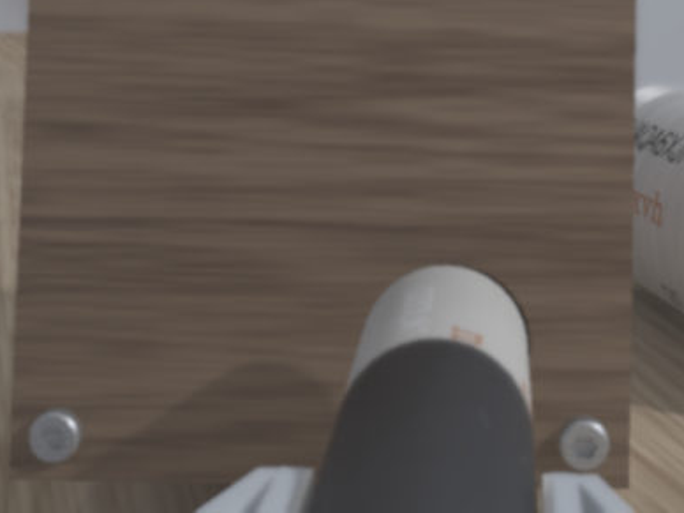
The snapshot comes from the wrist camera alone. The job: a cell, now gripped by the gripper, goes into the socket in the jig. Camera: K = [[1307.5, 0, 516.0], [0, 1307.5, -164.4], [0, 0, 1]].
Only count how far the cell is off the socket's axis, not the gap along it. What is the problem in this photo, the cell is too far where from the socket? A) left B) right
A

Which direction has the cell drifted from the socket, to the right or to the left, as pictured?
It has drifted to the left.

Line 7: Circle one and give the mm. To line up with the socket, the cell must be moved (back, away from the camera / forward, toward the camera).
Back, away from the camera, 3.2 mm

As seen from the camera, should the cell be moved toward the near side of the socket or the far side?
far
